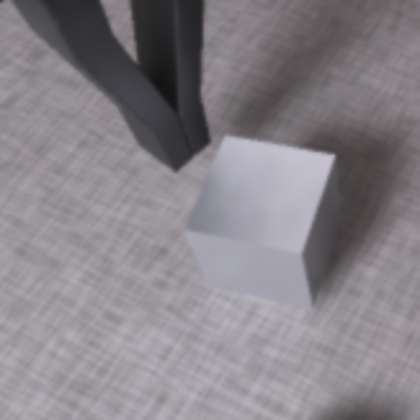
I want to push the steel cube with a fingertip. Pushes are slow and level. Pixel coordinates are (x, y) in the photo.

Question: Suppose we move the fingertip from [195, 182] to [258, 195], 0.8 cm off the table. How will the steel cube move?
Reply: It slides, and turns clockwise by about 30° (seen from above).
